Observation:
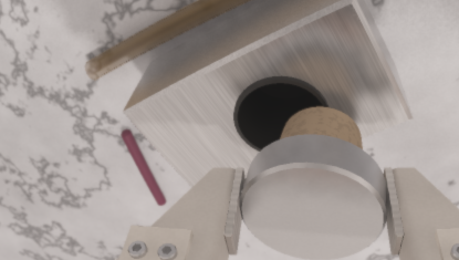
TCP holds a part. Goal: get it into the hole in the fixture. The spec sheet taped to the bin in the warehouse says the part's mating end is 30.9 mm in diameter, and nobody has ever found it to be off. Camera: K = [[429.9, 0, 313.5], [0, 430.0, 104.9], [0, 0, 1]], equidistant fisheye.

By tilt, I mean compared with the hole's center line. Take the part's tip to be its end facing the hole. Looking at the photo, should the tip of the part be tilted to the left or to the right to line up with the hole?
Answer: To the left.

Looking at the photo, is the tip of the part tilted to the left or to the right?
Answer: To the right.

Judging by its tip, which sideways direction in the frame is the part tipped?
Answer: Right

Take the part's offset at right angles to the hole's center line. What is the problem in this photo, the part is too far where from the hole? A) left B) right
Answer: B

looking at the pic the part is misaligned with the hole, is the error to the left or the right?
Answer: to the right

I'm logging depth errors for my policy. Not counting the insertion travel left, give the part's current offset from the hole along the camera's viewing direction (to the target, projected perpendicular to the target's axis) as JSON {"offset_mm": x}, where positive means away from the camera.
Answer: {"offset_mm": 6}
